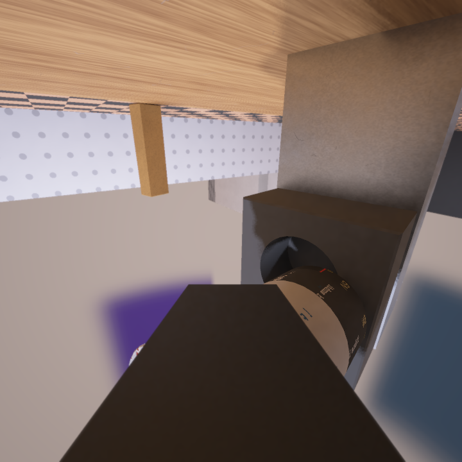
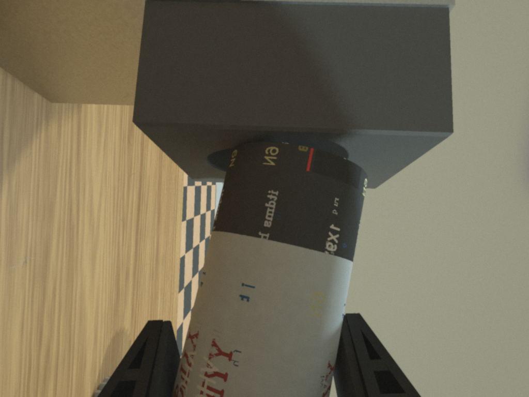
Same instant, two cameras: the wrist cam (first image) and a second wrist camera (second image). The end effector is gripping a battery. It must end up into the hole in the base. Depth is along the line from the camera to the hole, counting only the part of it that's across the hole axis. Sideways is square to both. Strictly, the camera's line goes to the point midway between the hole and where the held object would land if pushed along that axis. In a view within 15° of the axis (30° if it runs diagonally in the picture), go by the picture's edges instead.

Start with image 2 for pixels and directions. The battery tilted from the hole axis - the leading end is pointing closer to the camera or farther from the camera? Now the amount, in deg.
1° farther

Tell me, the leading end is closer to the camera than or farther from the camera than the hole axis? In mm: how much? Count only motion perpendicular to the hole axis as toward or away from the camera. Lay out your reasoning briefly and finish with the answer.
Image 2: leading end at [298, 166], hole at [268, 164]
Image 1: leading end at [315, 310], hole at [295, 277]
Let g be the gap along the axis, d the offset away from image 2's camera, and s the offset to the right in image 2
s ≈ 7.7 mm
In image 2 it looks 0.0 mm out along the axis: 0.97 g + 0.24 d - 0.01 s = 0.0
In image 1 it looks 13.0 mm across the axis (down is positive): -0.82 d + 0.57 s = 13.0
Solving: g = 2.7 mm, d = -10.5 mm
Answer: 10.5 mm closer

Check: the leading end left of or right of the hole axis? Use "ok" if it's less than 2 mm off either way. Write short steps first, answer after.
Leading end at [298, 166], hole at [268, 164]
Gap along the axis ≈ 2.7 mm
Pushed straight in, it lands at [298, 155]
Its miss has a component of 30.1 px right
Scale that way ≈ 3.9 px/mm
Offset = 30.1 / 3.9 = 7.7 mm
Answer: Right

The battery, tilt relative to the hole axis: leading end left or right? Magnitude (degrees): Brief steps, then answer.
Leading end at [298, 166]
50 mm back along its center line: [252, 382]
If it were straight, that would be at [291, 387]
The difference has a component of 38.4 px left
At about 4.56 px/mm, that's 38.4 / 4.56 = 8.4 mm
Its rear end leans asin(8.4 / 50) = 10° that way, so its leading end points right
Answer: 10° right

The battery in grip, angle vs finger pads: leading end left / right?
Right
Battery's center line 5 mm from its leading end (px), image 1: [309, 315]
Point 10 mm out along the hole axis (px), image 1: [281, 289]
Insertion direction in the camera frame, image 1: [0.68, -0.27, 0.68]
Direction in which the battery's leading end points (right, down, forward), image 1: [0.65, -0.12, 0.75]
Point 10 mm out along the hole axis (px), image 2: [266, 201]
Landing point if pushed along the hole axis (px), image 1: [318, 306]
